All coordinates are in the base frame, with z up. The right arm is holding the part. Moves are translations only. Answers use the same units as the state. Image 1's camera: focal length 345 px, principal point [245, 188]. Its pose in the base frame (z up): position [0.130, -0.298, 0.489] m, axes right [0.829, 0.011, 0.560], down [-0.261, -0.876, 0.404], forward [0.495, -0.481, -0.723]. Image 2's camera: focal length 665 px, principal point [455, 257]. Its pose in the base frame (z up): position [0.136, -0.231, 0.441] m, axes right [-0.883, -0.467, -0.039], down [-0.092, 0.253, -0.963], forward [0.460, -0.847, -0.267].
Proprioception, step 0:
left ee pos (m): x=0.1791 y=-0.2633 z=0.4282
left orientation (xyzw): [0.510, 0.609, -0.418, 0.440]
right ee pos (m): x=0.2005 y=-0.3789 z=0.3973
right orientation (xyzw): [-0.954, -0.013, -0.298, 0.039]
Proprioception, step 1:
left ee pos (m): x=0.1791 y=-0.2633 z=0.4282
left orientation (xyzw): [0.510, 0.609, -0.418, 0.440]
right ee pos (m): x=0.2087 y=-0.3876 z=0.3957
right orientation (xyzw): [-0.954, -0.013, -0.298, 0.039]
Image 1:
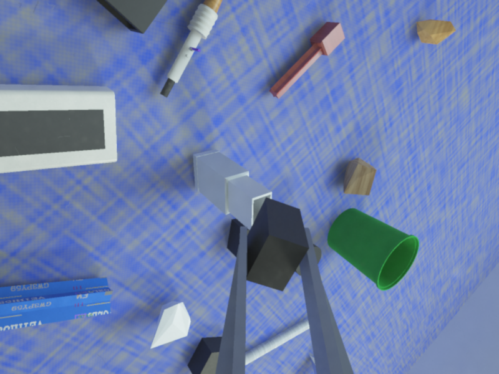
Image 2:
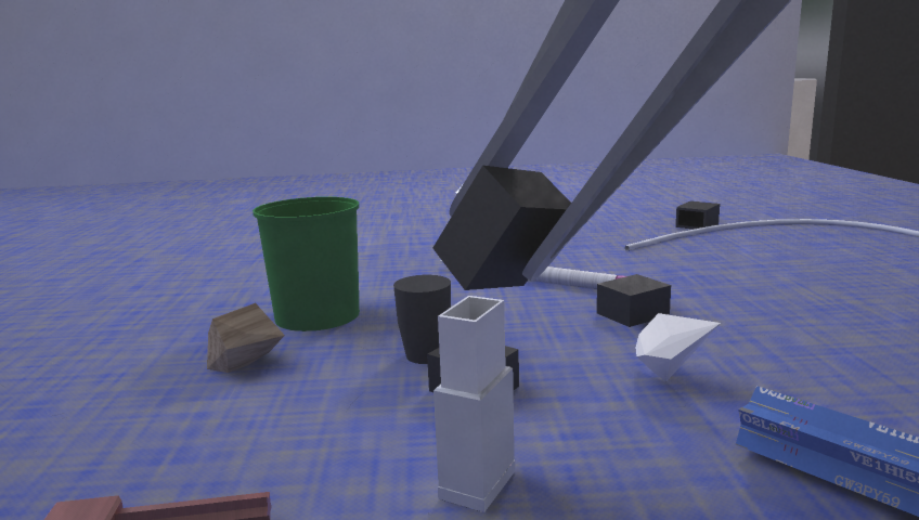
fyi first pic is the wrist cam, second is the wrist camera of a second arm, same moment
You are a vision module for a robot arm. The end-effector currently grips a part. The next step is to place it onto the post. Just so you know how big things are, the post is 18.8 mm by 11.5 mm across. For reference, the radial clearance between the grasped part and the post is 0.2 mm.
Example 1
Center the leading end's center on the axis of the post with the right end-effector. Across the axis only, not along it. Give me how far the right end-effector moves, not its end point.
x=0.0034 y=-0.0018 z=0.0000
